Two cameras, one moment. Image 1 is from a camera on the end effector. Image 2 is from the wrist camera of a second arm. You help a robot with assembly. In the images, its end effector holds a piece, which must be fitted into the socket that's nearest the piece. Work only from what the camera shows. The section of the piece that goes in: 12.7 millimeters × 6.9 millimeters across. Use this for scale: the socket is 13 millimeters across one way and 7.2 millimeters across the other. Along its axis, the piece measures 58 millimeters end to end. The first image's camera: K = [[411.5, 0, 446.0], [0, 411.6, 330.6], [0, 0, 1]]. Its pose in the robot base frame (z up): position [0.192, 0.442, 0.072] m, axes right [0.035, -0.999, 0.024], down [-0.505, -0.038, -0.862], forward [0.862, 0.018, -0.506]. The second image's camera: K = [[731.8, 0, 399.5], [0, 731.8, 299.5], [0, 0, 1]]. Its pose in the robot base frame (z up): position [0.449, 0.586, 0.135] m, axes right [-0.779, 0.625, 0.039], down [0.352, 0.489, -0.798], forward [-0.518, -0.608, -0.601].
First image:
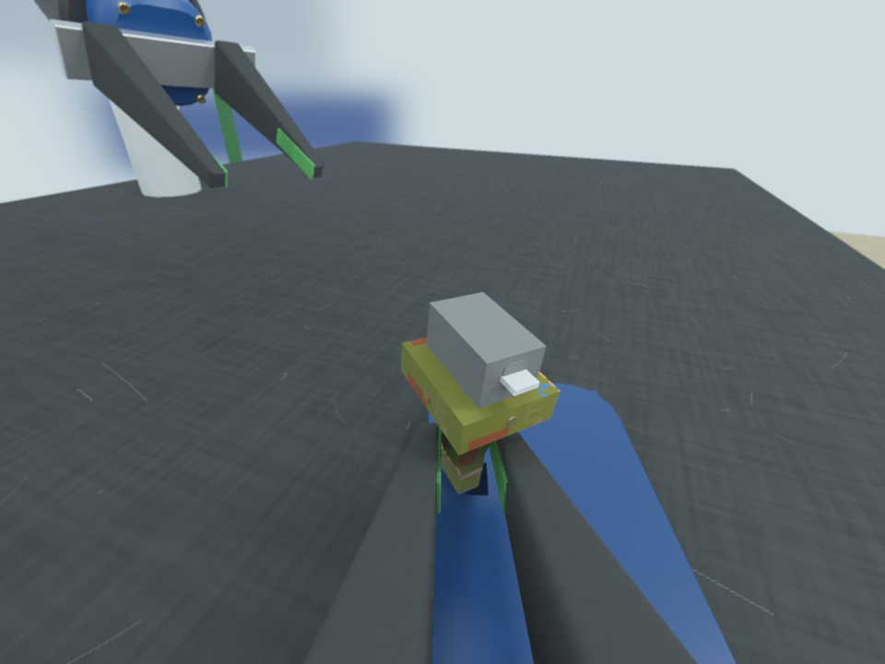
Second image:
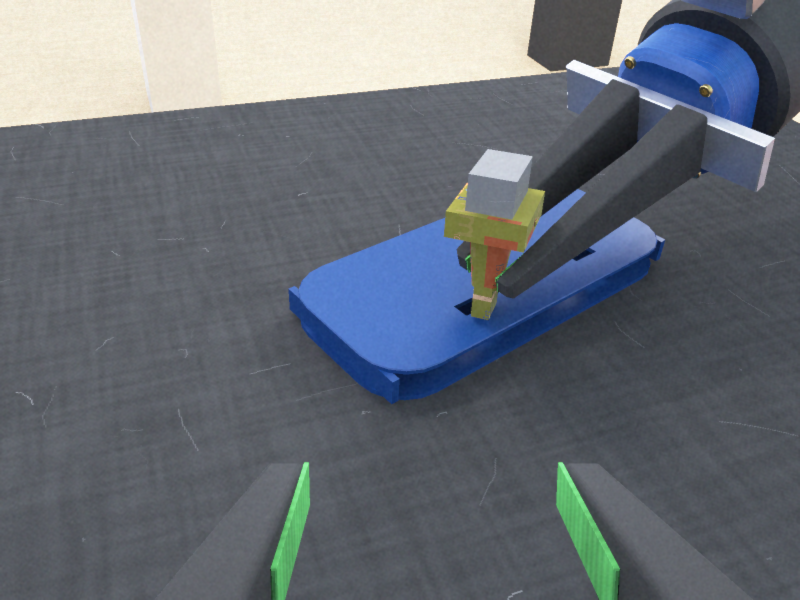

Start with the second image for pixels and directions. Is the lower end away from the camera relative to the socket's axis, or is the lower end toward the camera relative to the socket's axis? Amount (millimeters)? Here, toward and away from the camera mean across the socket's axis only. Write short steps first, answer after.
The second image: lower end at (483, 310), socket at (472, 305)
The first image: lower end at (458, 475), socket at (476, 478)
Let g be the gap along the axis, d the offset away from the second image's camera, and s the offset to the right in the second image
s ≈ 4.5 mm
In the second image it looks -1.5 mm out along the axis: 0.8 g + 0.6 d - 0.01 s = -1.5
In the first image it looks 0.1 mm out along the axis: 0.65 g - 0.51 d - 0.56 s = 0.1
Solving: g = 1.0 mm, d = -3.8 mm
=> Toward, 3.8 mm

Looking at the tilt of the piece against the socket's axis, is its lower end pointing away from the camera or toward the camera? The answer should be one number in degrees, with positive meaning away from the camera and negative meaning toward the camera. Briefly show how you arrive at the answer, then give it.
Lower end at (483, 310)
50 mm back along its center line: (499, 187)
If it were straight, that would be at (499, 193)
The difference has a component of 6.8 px away from the camera
At about 1.39 px/mm, that's 6.8 / 1.39 = 4.9 mm
Its back end leans asin(4.9 / 50) = 6° that way, so its lower end points toward the camera
=> -6

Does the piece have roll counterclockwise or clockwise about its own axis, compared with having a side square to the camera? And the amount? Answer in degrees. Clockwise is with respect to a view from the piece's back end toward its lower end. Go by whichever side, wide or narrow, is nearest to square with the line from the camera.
Clockwise, 10°

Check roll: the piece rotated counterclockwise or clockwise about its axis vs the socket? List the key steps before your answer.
Across its lower end, its midline runs from (475, 308) to (492, 312)
Matched to the socket, that would run from (477, 306) to (489, 314)
So it's rolled about 31° counterclockwise
=> Counterclockwise

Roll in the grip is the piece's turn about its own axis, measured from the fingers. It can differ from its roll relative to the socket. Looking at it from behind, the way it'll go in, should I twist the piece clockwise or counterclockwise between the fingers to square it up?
clockwise

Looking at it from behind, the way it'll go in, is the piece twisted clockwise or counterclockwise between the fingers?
counterclockwise
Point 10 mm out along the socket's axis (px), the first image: (478, 455)
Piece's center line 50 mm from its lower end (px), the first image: (480, 350)
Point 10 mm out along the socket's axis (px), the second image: (475, 283)
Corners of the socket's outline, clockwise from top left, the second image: (453, 306), (478, 294), (491, 303), (466, 315)
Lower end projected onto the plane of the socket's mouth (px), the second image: (483, 312)
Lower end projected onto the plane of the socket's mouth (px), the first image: (457, 477)
